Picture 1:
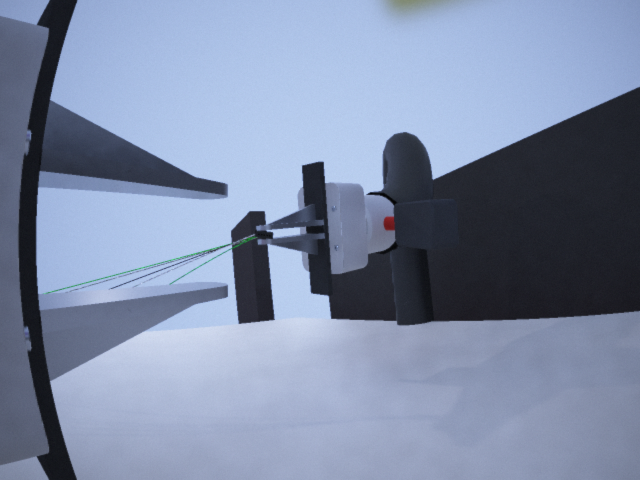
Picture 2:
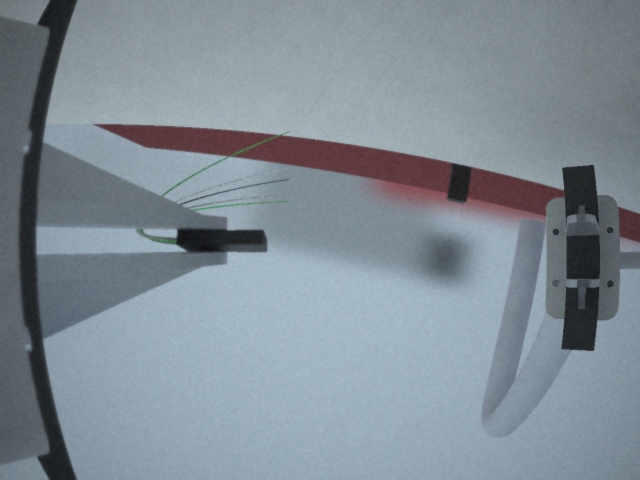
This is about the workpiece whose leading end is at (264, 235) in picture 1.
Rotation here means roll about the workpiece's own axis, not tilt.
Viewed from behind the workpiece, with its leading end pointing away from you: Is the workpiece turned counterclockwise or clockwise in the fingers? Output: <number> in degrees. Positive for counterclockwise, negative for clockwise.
11.7
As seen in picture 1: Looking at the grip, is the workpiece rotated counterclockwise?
No
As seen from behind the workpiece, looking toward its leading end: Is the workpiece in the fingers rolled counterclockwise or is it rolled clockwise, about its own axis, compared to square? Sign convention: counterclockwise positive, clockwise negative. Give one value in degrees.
11.7
